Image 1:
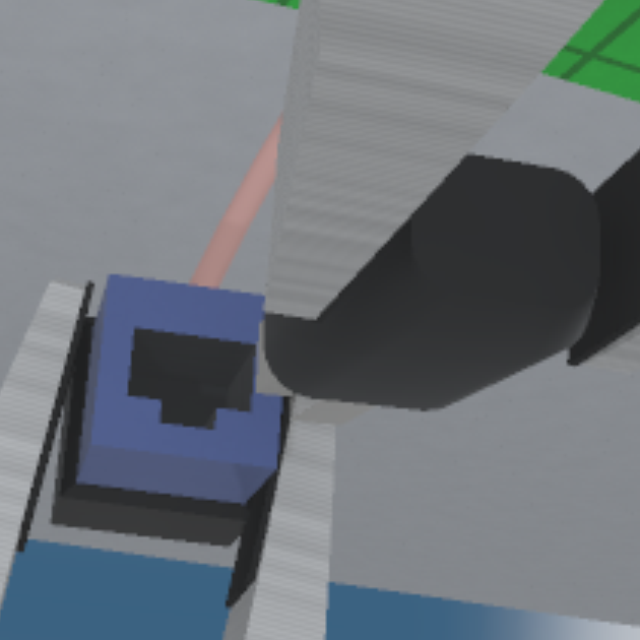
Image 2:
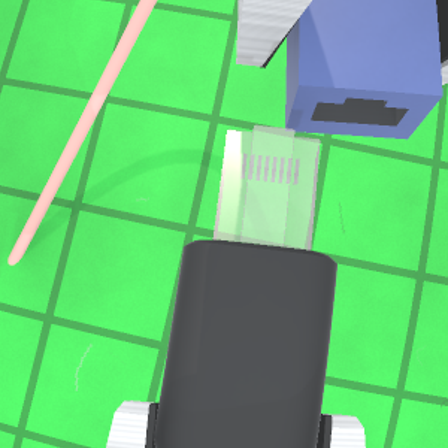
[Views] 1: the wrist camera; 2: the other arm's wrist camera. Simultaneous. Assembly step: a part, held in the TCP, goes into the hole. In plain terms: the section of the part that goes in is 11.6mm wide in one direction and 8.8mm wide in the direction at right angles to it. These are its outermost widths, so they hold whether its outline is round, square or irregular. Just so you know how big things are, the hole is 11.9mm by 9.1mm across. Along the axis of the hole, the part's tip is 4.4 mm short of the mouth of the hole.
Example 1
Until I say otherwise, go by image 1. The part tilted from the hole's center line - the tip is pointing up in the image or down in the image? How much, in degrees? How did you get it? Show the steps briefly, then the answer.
Tip at (316, 365)
30 mm back along its center line: (432, 283)
If it were straight, that would be at (409, 246)
The difference has a component of 34.8 px down in the image
At about 12.57 px/mm, that's 34.8 / 12.57 = 2.8 mm
Its rear end leans asin(2.8 / 30) = 5° that way, so its tip points up in the image
So: up, 5°
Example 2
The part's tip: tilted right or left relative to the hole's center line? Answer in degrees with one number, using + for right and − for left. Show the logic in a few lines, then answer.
Tip at (316, 365)
30 mm back along its center line: (432, 283)
If it were straight, that would be at (409, 246)
The difference has a component of 20.4 px right
At about 12.69 px/mm, that's 20.4 / 12.69 = 1.6 mm
Its rear end leans asin(1.6 / 30) = 3° that way, so its tip points left
So: -3
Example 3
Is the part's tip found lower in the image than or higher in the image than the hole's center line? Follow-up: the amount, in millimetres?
lower, 0.7 mm
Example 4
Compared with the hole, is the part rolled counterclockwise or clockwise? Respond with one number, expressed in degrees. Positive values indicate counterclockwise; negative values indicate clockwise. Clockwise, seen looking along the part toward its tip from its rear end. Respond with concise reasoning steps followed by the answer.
Across its tip, its midline runs from (314, 411) to (318, 319)
Matched to the hole, that would run from (312, 411) to (320, 320)
So it's rolled about 3° counterclockwise
So: 3
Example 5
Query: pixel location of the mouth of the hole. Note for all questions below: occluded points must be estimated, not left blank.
(192, 369)
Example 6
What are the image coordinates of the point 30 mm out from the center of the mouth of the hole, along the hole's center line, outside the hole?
(253, 254)
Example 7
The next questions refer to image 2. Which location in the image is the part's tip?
(272, 143)
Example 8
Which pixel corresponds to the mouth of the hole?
(358, 114)
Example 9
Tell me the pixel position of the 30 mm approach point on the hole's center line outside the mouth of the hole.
(352, 351)
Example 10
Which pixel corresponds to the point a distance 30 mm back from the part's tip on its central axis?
(244, 380)
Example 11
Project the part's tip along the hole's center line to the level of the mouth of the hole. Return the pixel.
(273, 110)
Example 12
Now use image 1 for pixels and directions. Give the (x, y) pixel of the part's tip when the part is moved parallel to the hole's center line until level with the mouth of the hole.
(306, 378)
